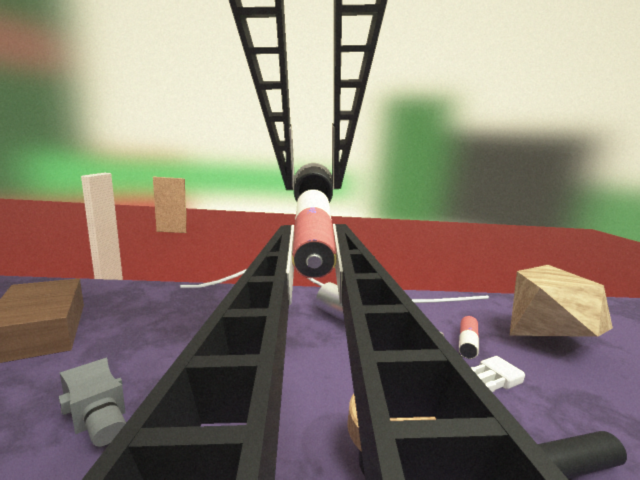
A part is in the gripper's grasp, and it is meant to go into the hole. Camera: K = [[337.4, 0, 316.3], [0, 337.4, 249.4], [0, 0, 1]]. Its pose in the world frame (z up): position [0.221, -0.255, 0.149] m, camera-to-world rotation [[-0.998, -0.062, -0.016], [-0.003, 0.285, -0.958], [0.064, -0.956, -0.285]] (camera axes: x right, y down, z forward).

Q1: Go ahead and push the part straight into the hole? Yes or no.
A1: No. Tilt the part's tail end 6° up in the image, pivoting on its leading end. Then slide it straight in.
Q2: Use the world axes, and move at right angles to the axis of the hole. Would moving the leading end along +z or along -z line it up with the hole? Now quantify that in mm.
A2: -z, 0.4 mm
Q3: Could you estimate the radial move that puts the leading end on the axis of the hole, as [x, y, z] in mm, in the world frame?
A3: [-0.1, 0.0, -0.4]
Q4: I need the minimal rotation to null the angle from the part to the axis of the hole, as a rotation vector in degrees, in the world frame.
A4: [6, 0, -1]
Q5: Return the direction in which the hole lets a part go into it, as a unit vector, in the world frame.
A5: [0.02, -1.00, 0.09]
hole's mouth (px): (313, 192)
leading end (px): (312, 205)
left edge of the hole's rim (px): (298, 192)
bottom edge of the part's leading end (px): (312, 220)
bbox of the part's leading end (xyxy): [296, 189, 328, 219]
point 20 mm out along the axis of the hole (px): (313, 201)
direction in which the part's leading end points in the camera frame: [-0.02, -0.46, 0.89]
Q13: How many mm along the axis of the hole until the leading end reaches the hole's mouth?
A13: Can't tell exactly from nearly end-on: roughly 25 to 44 mm. A side view would settle it.
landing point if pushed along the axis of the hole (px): (313, 191)
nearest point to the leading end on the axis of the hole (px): (313, 206)
